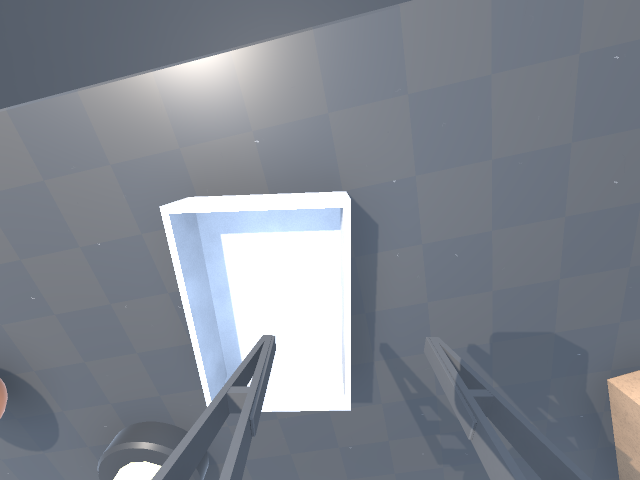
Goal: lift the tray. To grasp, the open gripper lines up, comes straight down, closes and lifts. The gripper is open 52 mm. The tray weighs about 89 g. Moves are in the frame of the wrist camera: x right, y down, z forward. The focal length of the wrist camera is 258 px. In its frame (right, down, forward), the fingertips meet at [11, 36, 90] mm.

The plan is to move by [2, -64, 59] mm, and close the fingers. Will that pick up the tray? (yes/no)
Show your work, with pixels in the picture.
Open fingertips: [297, 192] and [387, 192]
Their height above the table: 14 mm
Way in: a finger hits the tray at [293, 202].
Answer: no

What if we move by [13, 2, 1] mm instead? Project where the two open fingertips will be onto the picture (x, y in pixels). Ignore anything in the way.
[313, 346] and [460, 347]

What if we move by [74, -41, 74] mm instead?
[411, 231] and [493, 232]
